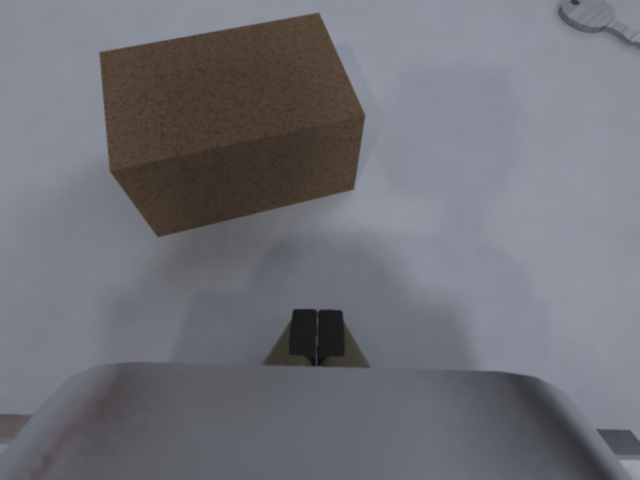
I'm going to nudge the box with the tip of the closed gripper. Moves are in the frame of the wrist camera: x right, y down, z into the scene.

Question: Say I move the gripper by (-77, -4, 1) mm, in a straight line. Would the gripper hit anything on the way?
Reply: No

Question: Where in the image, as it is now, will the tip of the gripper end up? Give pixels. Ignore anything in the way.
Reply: (44, 307)

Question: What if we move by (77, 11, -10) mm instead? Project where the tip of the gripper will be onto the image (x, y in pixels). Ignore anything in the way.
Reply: (620, 374)
